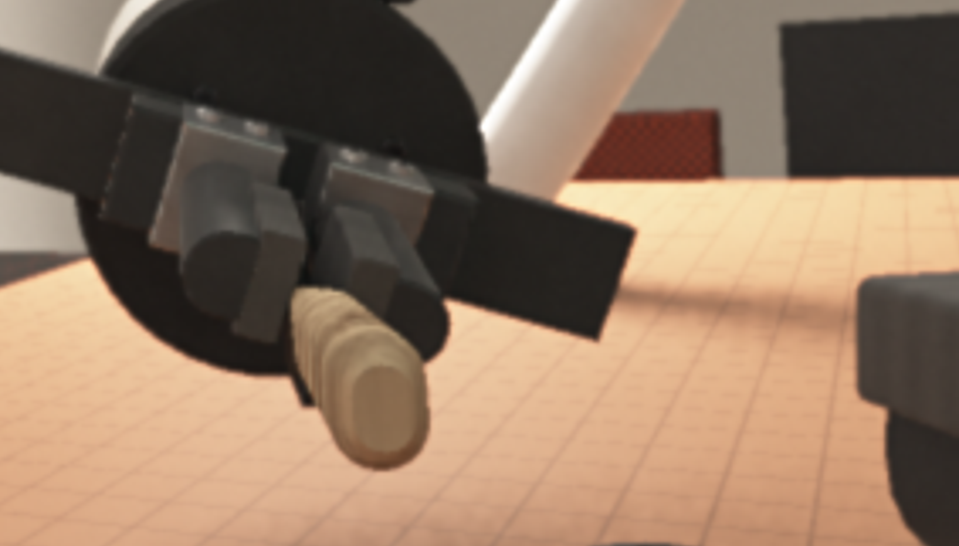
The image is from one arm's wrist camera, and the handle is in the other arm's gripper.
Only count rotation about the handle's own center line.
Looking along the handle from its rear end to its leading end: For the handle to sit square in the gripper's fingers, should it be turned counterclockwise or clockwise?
counterclockwise

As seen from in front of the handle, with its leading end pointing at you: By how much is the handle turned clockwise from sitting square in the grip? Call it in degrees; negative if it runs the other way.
-19

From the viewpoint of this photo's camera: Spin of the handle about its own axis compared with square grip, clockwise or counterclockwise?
counterclockwise

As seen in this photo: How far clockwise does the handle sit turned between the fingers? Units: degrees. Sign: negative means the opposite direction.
-19
